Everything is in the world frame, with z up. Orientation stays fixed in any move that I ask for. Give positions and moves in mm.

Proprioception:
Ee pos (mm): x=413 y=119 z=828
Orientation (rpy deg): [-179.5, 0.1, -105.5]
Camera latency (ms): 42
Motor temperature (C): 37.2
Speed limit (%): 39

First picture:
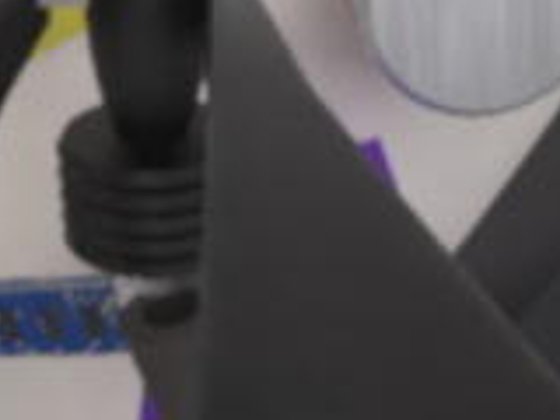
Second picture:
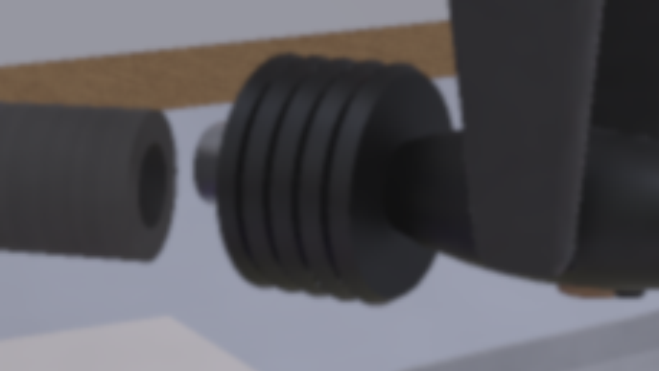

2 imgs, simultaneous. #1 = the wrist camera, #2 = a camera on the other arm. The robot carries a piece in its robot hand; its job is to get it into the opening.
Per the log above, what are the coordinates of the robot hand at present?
x=413 y=119 z=828
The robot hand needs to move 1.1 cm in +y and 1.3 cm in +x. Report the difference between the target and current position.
x=13 y=11 z=0
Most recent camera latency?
42 ms
